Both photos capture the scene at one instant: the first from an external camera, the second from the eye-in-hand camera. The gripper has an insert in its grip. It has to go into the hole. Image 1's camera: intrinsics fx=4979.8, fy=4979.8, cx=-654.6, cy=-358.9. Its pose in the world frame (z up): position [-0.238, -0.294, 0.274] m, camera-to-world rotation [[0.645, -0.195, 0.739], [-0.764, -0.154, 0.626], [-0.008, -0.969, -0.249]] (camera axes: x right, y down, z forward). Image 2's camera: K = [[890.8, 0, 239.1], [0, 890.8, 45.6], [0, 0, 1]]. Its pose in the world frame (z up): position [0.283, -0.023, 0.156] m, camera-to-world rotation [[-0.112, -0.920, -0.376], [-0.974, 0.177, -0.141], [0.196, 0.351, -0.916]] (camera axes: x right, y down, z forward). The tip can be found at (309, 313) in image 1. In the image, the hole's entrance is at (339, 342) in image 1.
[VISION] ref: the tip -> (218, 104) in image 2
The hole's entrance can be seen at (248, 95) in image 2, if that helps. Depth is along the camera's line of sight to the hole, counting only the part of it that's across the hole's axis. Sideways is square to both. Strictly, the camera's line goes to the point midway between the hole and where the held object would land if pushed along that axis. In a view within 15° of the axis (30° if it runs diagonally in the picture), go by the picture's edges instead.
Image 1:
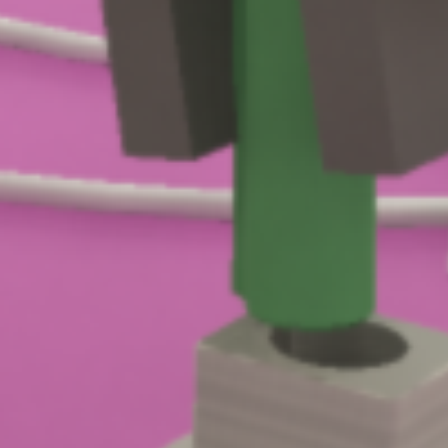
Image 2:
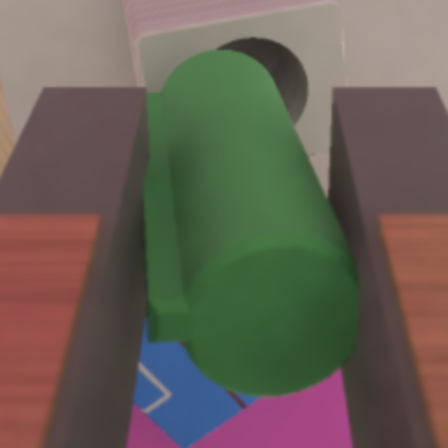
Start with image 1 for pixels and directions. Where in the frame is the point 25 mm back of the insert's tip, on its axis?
(310, 99)
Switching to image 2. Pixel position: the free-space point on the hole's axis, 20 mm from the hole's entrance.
(288, 171)
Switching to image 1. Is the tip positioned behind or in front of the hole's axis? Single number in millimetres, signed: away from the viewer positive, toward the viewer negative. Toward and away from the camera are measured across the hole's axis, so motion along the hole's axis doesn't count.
3
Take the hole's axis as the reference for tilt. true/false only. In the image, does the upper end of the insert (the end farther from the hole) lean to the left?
true
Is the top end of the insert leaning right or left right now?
Left
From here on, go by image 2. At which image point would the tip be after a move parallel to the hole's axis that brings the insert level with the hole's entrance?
(215, 97)
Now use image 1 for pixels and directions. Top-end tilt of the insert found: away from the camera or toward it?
The top end is tilted 5° away from the camera.
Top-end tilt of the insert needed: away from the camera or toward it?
The top end needs tilting 5° toward the camera.
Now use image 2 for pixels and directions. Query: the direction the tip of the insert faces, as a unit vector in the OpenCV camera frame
[-0.12, -0.31, 0.94]
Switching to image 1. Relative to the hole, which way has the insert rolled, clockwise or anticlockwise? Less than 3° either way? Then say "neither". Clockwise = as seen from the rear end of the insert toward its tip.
clockwise
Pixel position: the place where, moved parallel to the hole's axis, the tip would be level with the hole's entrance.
(308, 331)
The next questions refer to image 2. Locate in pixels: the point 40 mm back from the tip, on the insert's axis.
(268, 290)
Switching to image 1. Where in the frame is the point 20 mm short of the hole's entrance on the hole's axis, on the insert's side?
(346, 175)
